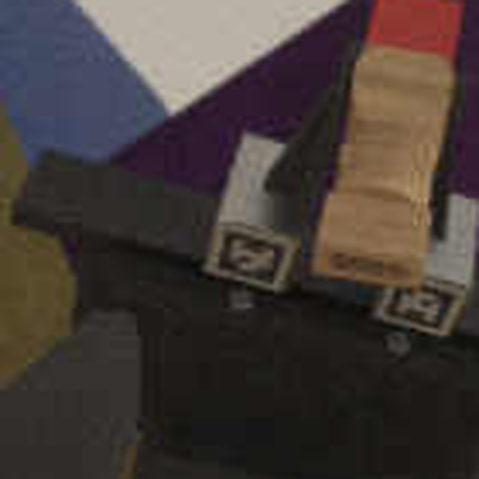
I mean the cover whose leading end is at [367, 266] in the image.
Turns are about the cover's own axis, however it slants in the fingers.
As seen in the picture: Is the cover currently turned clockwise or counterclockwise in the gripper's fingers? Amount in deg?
10° counterclockwise
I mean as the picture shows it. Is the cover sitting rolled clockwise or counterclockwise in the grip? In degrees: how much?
10° counterclockwise
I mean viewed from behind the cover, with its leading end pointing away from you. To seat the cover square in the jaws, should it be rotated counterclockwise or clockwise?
counterclockwise
